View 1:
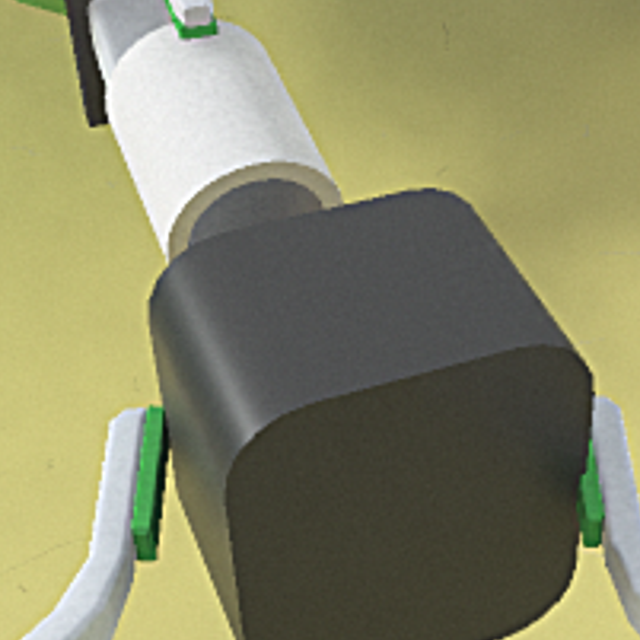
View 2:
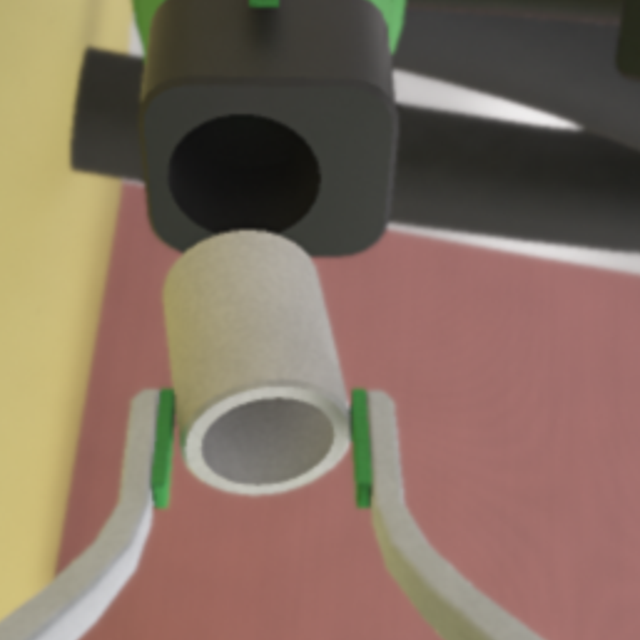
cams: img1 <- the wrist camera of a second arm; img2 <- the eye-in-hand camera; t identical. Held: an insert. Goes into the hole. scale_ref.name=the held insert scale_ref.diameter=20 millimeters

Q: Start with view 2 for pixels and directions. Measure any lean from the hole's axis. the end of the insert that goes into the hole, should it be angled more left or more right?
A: right
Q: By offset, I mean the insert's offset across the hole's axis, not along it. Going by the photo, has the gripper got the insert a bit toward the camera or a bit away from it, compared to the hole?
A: A bit toward the camera, 2 mm.
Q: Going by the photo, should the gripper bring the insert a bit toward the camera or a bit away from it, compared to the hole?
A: A bit away from the camera, 2 mm.
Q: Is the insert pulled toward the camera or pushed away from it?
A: pulled
